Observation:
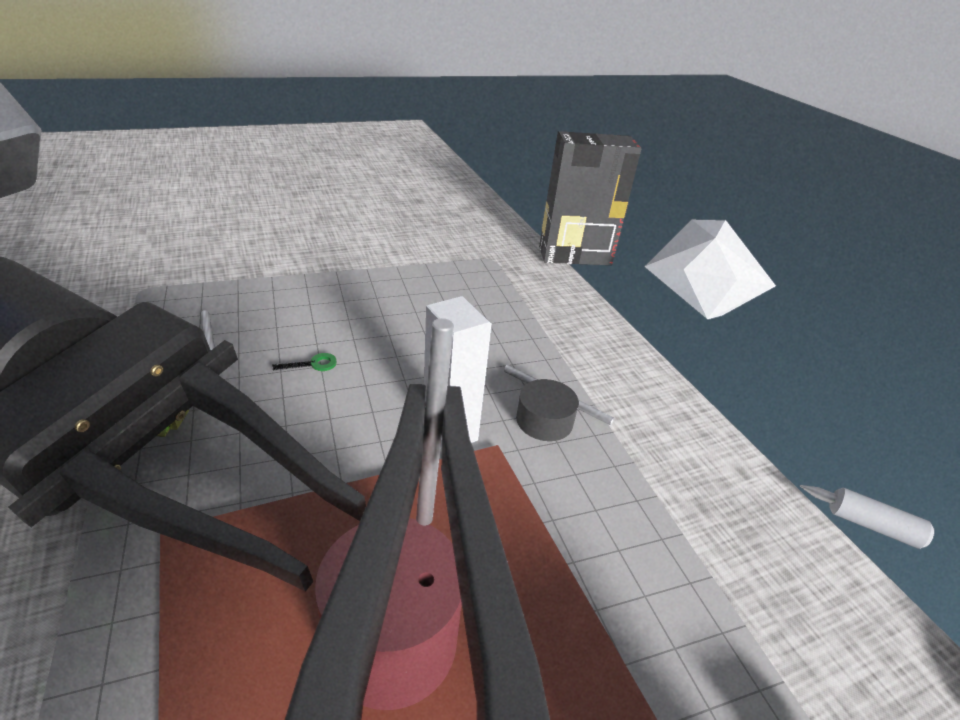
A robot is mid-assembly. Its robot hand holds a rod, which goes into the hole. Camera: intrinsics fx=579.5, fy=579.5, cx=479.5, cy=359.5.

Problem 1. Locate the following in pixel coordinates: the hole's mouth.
(426, 579)

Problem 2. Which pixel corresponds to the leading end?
(424, 519)

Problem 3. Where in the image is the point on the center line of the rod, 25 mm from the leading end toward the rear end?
(429, 462)

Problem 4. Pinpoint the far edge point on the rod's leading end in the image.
(424, 512)

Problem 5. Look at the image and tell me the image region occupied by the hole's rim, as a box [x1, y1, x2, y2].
[418, 572, 434, 587]

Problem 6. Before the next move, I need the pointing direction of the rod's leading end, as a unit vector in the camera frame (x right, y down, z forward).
[-0.12, 0.79, 0.60]

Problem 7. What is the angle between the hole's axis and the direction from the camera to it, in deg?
31

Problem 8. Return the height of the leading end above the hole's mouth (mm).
28.7

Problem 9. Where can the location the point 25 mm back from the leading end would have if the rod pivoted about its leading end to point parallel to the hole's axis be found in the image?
(426, 463)

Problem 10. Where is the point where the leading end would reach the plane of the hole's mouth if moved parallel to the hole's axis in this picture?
(422, 572)

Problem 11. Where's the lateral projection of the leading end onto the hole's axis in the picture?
(428, 526)

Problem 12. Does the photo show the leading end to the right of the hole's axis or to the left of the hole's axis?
Left

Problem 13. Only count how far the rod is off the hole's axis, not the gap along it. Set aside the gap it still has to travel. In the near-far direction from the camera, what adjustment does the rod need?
Move it nearer the camera.

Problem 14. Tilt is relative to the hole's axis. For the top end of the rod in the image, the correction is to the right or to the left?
left

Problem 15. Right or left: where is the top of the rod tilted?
right

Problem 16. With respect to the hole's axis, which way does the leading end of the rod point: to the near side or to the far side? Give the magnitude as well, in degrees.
1° to the near side
